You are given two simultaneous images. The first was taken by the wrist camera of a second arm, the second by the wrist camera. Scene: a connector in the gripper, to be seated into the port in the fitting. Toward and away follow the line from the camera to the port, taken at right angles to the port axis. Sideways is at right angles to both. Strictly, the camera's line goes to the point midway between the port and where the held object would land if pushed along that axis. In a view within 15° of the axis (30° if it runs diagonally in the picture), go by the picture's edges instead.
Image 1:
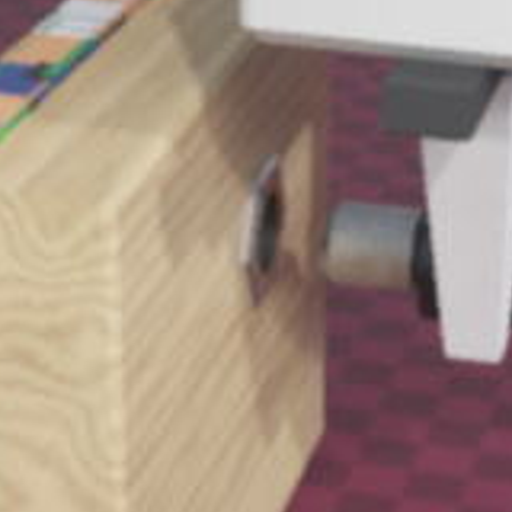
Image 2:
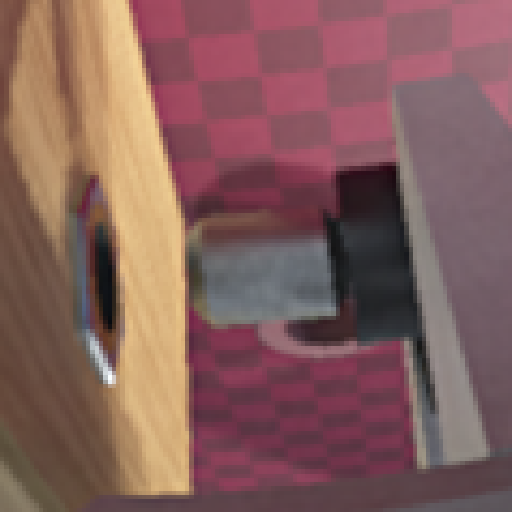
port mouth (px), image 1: (268, 233)
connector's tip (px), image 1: (326, 240)
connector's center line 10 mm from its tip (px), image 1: (400, 248)
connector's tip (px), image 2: (191, 272)
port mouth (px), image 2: (105, 277)
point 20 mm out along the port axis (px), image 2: (324, 261)
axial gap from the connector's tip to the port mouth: 7.9 mm
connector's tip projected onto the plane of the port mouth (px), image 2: (105, 277)
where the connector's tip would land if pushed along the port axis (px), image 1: (268, 233)
